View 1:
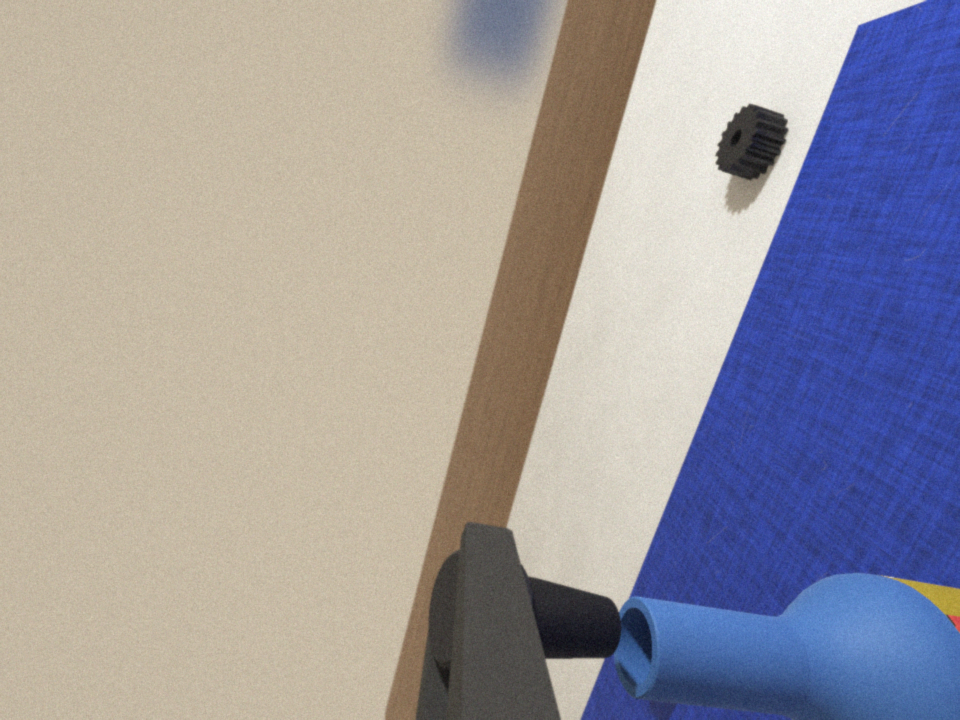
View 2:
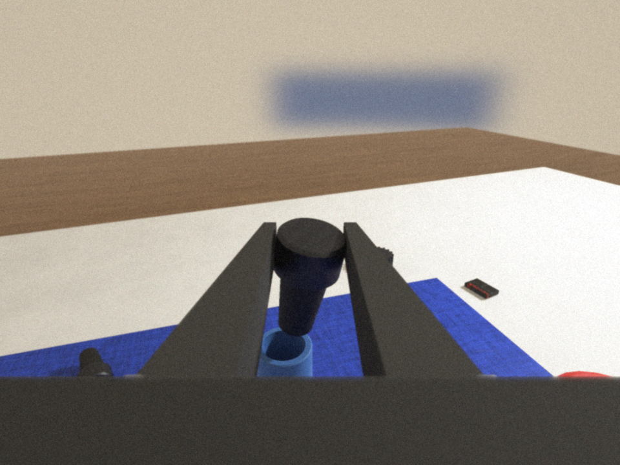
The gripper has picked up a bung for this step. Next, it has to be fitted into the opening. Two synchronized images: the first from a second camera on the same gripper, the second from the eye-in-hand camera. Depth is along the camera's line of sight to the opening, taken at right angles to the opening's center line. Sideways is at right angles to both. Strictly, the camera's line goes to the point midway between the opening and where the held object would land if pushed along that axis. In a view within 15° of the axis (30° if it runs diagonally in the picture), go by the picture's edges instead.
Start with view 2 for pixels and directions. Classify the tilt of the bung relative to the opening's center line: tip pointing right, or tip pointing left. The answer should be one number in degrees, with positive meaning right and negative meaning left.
-9

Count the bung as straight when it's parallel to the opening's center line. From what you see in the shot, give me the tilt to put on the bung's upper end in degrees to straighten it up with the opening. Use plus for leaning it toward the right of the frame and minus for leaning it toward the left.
-9°

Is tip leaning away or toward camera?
away

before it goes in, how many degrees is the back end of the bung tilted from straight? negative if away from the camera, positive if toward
+7°

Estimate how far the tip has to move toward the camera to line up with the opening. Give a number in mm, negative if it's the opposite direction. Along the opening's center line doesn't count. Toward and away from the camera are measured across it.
+0.5
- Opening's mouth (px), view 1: (633, 645)
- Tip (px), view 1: (603, 626)
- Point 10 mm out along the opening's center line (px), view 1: (591, 640)
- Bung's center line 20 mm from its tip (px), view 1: (522, 615)
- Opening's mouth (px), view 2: (283, 344)
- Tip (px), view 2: (295, 322)
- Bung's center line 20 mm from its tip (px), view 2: (304, 277)
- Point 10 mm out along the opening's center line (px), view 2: (282, 322)
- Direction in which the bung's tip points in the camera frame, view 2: [-0.16, 0.85, 0.51]
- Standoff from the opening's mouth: 9.0 mm
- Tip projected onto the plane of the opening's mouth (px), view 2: (295, 343)
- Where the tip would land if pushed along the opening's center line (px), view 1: (641, 631)
